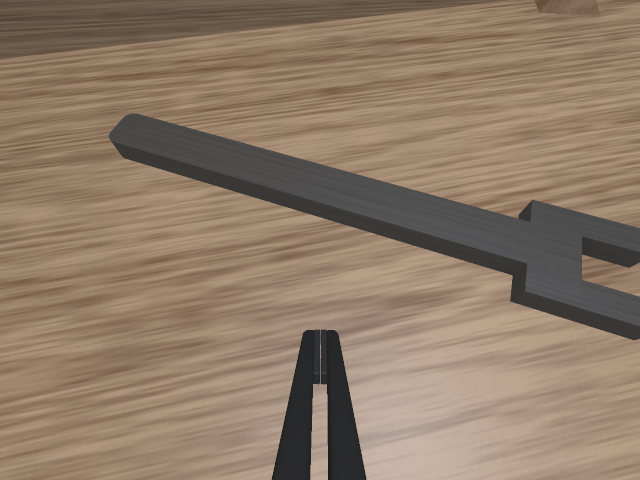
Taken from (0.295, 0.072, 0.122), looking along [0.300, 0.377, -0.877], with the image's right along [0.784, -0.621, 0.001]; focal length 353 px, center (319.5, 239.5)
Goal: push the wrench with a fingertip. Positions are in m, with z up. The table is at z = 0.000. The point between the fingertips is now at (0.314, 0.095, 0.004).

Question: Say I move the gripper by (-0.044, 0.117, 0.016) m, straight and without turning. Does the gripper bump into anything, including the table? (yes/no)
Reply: no

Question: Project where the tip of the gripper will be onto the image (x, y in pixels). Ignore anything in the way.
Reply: (40, 154)

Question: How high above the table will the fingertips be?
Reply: 0.020 m
